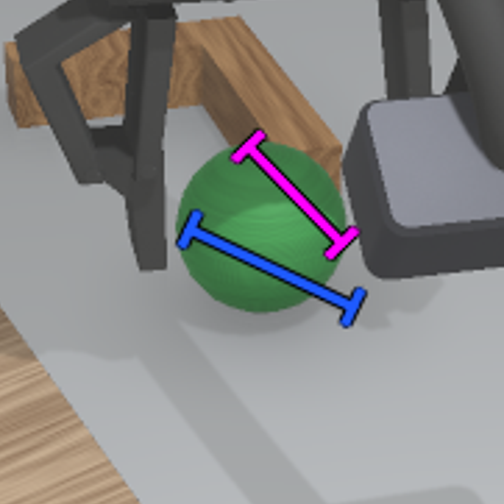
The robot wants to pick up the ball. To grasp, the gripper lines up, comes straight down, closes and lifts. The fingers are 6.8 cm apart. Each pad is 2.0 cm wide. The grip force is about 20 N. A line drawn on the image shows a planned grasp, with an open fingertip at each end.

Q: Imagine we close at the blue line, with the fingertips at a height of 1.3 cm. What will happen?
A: It's held firmly, and lifts cleanly.
